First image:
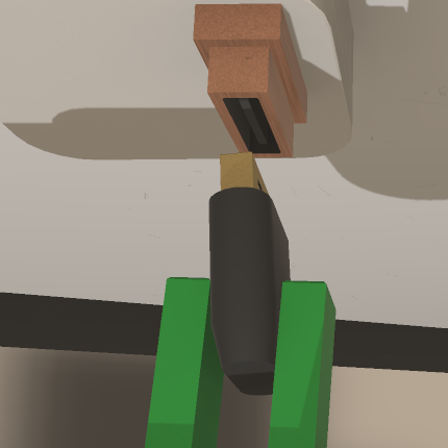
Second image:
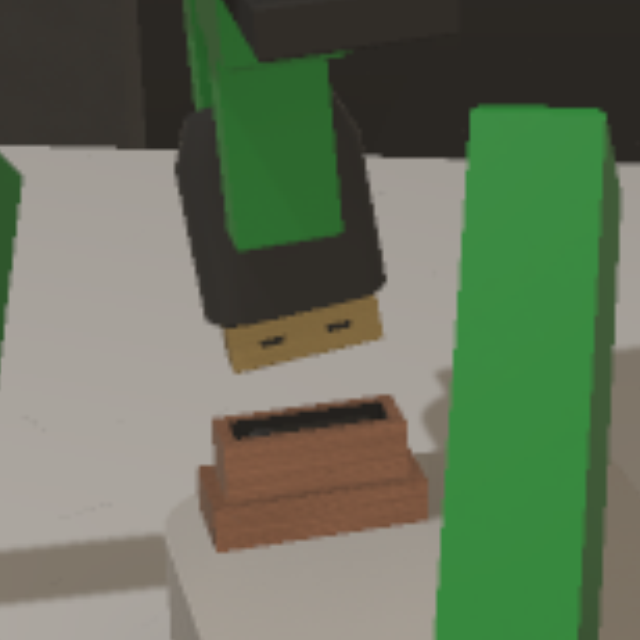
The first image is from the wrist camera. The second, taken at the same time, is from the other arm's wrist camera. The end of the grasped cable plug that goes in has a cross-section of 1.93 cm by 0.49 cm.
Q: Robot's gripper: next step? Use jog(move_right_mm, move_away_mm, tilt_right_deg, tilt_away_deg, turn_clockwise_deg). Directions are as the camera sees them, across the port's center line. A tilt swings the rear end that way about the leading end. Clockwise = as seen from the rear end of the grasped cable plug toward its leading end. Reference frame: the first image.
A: jog(0.3, -0.1, -4, 8, 0)

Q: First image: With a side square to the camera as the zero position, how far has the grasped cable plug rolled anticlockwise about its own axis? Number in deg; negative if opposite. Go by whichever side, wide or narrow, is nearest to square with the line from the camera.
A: 11
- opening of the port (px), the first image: (253, 127)
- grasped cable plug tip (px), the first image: (249, 183)
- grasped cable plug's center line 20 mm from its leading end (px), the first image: (253, 298)
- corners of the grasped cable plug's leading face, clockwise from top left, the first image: (219, 153), (251, 150), (275, 210), (247, 212)
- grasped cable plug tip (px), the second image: (306, 351)
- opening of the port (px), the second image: (309, 420)
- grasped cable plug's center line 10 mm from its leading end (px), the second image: (292, 278)
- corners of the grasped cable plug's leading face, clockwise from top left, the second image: (228, 363), (376, 328), (384, 339), (235, 375)
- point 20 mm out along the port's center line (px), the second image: (303, 277)
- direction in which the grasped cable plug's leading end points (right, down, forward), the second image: [0.12, 0.94, 0.31]
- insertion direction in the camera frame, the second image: [-0.03, 0.93, 0.36]
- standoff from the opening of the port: 10 mm
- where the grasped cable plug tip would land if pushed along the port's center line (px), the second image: (309, 421)
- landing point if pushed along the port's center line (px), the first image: (251, 127)

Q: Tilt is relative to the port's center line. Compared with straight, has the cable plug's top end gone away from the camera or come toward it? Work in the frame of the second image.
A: Away

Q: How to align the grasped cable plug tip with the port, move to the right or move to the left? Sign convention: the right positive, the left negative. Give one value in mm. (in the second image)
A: 0
